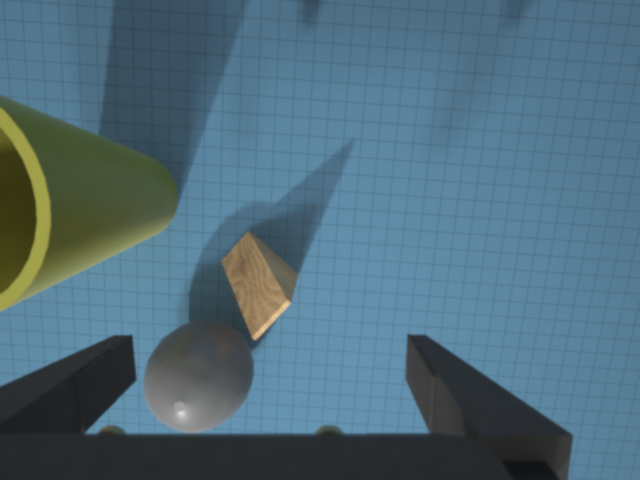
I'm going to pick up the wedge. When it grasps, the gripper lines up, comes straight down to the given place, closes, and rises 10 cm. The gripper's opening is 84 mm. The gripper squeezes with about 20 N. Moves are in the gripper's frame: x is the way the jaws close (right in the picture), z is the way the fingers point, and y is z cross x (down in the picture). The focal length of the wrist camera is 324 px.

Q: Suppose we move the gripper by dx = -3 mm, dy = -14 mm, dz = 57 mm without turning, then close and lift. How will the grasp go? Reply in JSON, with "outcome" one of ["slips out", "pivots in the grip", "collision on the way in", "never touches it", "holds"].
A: {"outcome": "slips out"}

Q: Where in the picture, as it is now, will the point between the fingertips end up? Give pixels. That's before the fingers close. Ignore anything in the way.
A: (281, 269)

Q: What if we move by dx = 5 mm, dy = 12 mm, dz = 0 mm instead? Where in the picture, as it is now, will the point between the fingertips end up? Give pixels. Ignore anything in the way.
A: (288, 393)

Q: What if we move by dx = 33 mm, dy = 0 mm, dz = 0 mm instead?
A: (377, 356)

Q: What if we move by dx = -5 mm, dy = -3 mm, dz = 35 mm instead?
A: (270, 307)
